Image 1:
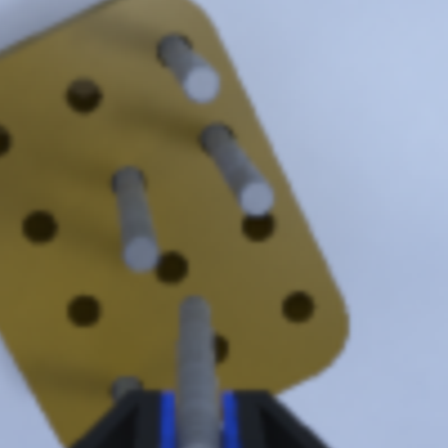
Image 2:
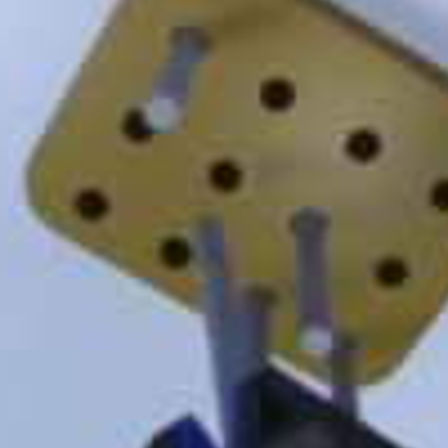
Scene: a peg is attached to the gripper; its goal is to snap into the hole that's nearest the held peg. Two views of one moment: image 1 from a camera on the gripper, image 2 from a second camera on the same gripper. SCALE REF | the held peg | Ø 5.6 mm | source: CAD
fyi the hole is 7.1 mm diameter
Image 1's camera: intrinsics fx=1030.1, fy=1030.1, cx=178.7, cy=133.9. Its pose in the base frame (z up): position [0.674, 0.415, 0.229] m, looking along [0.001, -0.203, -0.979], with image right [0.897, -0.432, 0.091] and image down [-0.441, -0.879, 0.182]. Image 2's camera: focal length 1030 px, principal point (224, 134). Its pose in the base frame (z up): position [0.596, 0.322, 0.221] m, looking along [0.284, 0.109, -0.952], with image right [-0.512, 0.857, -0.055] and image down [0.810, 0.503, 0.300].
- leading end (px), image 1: (194, 310)
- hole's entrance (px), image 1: (171, 268)
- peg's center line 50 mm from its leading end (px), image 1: (197, 400)
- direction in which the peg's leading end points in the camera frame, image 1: [0.01, -0.07, 1.00]
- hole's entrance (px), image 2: (225, 176)
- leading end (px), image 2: (207, 228)
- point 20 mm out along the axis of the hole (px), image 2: (219, 213)
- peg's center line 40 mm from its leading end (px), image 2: (228, 349)
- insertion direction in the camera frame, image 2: [0.05, -0.30, 0.95]
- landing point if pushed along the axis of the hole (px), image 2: (215, 181)
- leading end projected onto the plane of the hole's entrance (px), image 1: (181, 268)
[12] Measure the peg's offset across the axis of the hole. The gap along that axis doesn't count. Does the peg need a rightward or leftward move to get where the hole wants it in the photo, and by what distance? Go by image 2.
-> Rightward, 2 mm
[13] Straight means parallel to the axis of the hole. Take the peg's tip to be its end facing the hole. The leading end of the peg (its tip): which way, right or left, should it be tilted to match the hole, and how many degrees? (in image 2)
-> Right, 9°
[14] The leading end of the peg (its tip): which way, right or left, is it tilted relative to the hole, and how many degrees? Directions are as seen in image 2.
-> Left, 9°
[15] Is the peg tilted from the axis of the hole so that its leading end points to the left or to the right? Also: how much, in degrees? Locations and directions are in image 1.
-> right, 4°
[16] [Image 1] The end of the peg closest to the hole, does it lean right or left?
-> It leans right.
